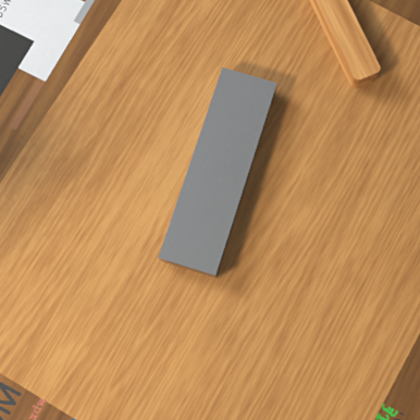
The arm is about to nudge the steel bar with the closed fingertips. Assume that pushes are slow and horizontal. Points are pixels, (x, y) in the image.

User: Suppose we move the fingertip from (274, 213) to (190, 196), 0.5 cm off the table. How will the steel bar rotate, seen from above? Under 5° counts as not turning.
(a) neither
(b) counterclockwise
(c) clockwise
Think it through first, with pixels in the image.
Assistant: In the image, it goes mostly left.
The center of mass is at (219, 171).
The push's line passes below the center of mass.
Pushing left, below the center of mass, turns it clockwise.
Answer: c
